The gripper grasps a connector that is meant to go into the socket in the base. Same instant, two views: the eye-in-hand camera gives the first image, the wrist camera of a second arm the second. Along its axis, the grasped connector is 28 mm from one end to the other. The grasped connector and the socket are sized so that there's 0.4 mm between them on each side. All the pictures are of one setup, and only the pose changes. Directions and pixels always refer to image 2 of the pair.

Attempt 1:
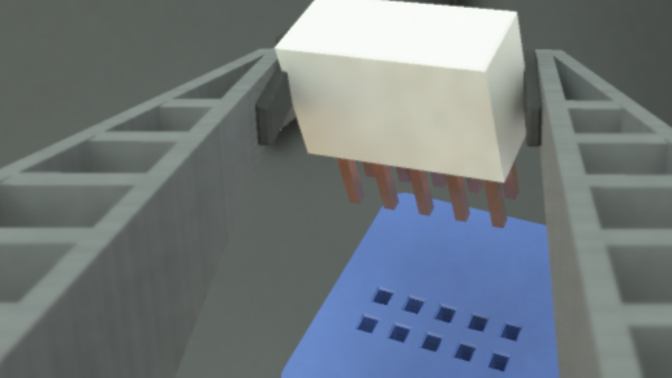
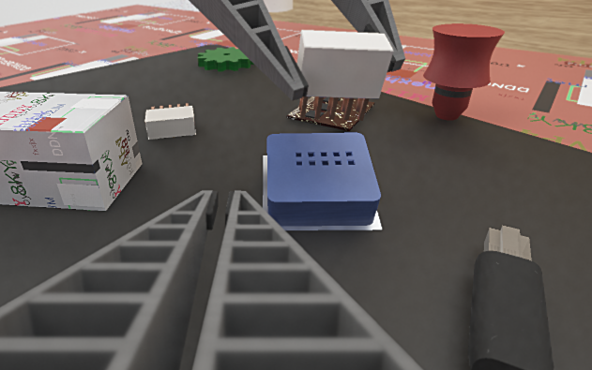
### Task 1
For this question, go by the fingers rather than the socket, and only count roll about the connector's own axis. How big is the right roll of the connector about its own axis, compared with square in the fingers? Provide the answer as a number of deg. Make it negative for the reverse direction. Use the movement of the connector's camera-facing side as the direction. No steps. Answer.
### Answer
-19

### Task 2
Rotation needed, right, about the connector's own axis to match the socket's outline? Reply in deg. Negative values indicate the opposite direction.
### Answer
-1

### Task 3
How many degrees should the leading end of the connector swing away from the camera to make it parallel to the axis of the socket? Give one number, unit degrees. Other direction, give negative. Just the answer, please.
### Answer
1
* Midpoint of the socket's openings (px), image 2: (324, 158)
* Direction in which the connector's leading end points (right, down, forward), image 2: [-0.05, 0.72, 0.69]
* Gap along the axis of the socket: 23.8 mm

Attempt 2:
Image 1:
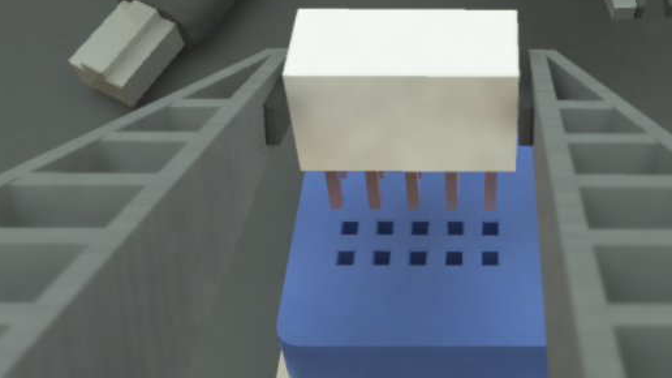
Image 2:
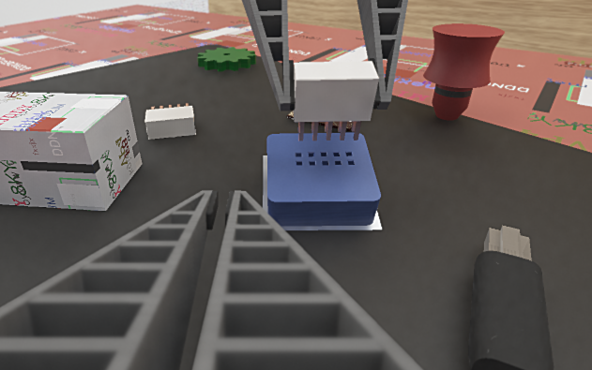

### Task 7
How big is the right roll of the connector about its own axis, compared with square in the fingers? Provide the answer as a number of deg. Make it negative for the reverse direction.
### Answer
0

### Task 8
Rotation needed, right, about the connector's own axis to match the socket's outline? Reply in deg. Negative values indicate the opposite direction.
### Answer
0

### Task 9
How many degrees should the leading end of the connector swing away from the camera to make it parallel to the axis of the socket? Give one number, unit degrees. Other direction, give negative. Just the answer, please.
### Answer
0

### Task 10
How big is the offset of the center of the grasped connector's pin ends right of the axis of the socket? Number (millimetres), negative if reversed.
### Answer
0.0
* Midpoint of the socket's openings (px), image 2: (324, 158)
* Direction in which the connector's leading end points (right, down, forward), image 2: [0.03, 0.72, 0.69]
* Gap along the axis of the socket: 11.9 mm

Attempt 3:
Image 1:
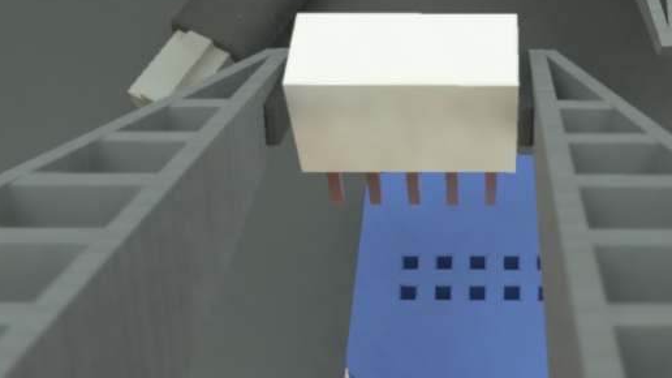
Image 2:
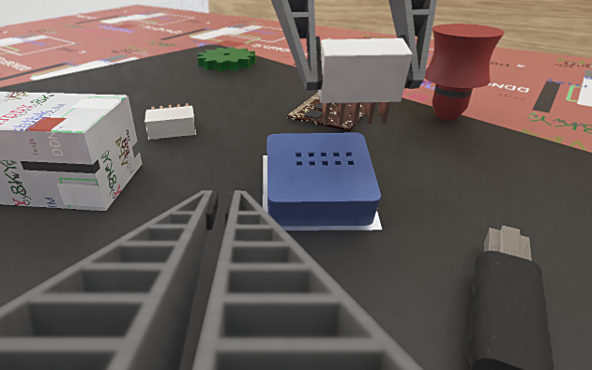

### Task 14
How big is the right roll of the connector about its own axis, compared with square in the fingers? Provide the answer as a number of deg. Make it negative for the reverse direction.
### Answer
0

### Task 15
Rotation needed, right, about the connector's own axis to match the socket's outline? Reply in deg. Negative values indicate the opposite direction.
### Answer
0

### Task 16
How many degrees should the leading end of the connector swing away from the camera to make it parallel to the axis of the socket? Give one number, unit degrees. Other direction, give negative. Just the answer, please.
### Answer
2

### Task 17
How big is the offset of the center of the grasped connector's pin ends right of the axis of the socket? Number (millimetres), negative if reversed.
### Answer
8.5
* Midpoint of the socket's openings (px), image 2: (324, 158)
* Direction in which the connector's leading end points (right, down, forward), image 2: [0.02, 0.74, 0.67]
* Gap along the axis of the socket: 20.3 mm

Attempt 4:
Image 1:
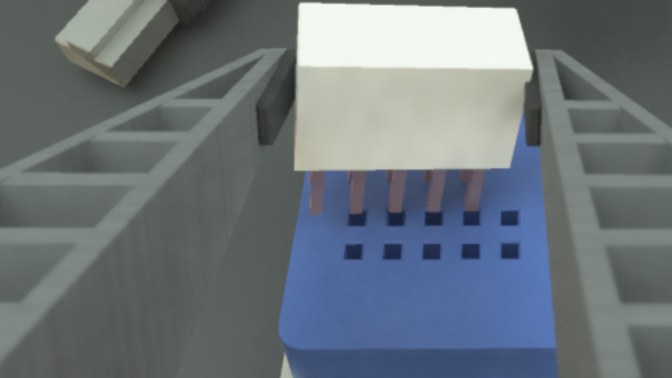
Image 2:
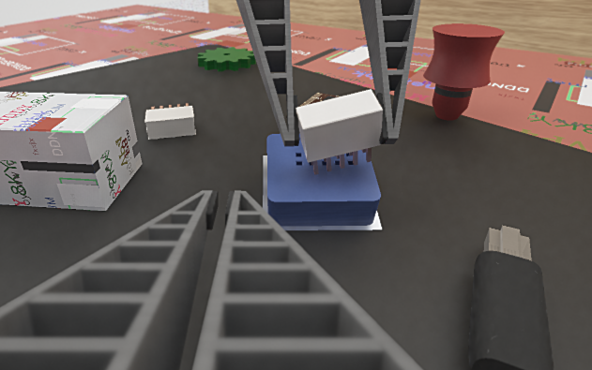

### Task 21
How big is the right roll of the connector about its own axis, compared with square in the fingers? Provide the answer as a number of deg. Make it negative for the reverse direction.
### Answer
9

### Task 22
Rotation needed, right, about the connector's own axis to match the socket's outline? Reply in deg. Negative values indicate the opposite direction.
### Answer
-9

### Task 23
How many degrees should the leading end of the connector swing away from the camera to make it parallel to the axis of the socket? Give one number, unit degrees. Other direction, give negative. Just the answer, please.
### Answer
-8

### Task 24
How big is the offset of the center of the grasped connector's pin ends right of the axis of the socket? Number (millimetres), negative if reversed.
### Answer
6.2
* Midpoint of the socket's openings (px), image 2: (324, 158)
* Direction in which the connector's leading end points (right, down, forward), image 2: [0.18, 0.63, 0.75]
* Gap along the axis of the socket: 2.3 mm

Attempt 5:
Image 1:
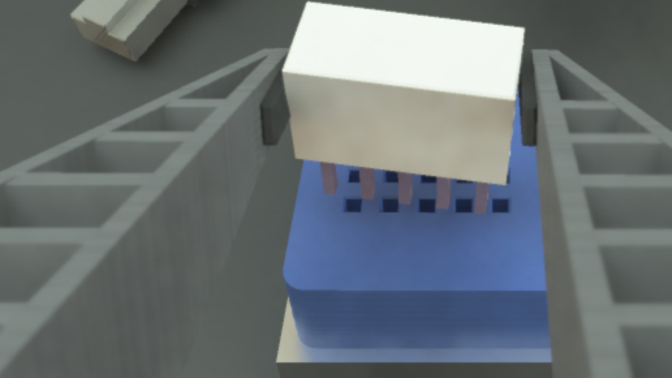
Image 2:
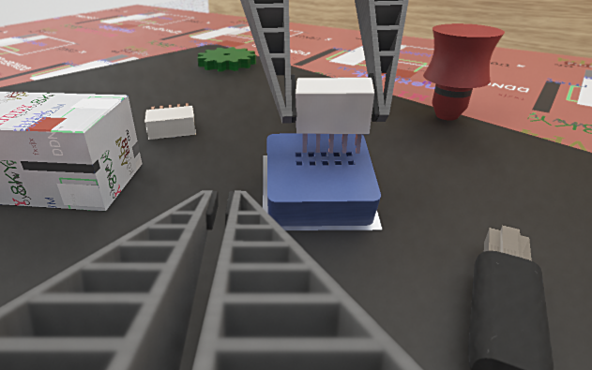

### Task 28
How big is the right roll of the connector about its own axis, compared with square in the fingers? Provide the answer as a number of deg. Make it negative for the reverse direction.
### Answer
-7

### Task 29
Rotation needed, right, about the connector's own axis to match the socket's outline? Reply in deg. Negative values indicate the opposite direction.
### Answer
6

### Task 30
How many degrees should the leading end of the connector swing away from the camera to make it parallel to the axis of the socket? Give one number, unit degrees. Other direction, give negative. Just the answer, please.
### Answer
4

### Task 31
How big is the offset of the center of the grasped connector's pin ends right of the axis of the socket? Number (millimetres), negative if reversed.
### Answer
1.9
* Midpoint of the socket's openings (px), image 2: (324, 158)
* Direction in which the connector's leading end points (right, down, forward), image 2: [0.07, 0.77, 0.64]
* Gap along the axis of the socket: 3.8 mm
